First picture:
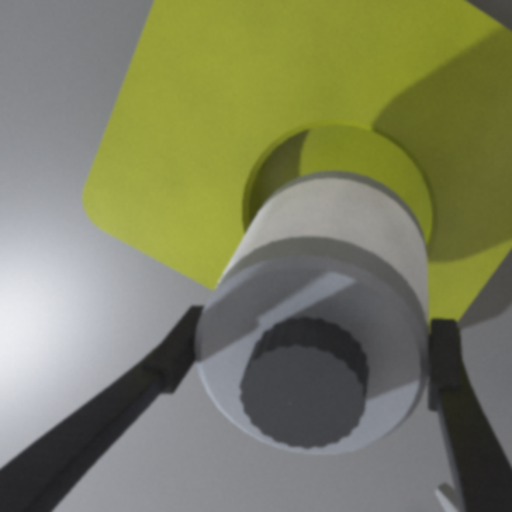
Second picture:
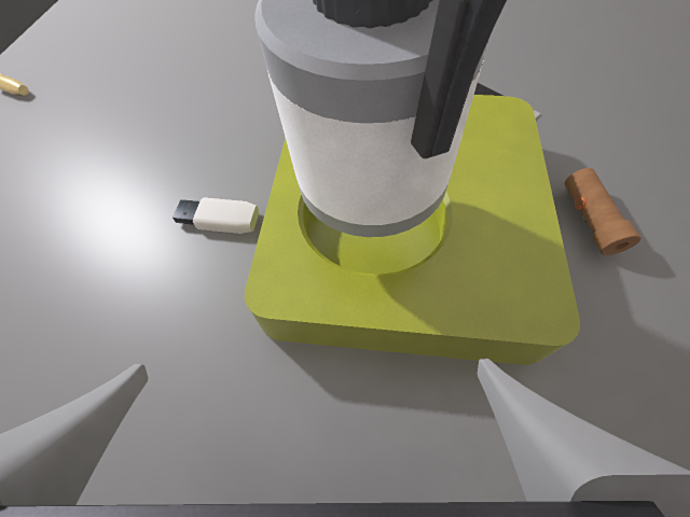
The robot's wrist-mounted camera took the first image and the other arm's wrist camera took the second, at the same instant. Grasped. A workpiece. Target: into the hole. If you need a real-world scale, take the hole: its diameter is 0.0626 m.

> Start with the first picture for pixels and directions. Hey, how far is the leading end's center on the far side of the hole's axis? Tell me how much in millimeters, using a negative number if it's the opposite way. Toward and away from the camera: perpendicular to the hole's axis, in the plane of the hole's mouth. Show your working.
The first picture: leading end at [338, 255], hole at [338, 221]
The second picture: leading end at [372, 177], hole at [374, 207]
Let g be the gap along the axis, d the offset away from the first picture's camera, and s the offset to the right in the first picture
s ≈ 3.5 mm
In the first picture it looks 9.8 mm out along the axis: 0.34 g + 0.94 d - 0.02 s = 9.8
In the second picture it looks 11.1 mm out along the axis: 0.62 g - 0.14 d - 0.78 s = 11.1
Solving: g = 22.8 mm, d = 2.2 mm
Answer: 2.2

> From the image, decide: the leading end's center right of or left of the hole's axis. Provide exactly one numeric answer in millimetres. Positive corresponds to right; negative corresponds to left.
3.5

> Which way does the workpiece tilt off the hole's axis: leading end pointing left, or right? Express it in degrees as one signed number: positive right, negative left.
-2

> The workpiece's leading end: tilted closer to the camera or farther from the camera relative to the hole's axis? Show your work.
Leading end at [338, 255]
50 mm back along its center line: [317, 339]
If it were straight, that would be at [313, 329]
The difference has a component of 8.4 px farther from the camera
At about 3.58 px/mm, that's 8.4 / 3.58 = 2.3 mm
Its tail end leans asin(2.3 / 50) = 3° that way, so its leading end points closer to the camera
Answer: Closer
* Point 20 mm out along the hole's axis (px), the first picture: [331, 241]
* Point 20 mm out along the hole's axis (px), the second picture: [377, 175]
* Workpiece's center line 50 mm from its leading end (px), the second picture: [372, 47]
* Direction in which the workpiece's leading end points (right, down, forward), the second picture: [0.06, 0.47, 0.88]
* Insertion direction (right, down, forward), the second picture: [0.02, 0.50, 0.87]
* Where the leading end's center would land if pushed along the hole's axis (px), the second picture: [370, 214]
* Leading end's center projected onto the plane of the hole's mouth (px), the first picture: [346, 230]
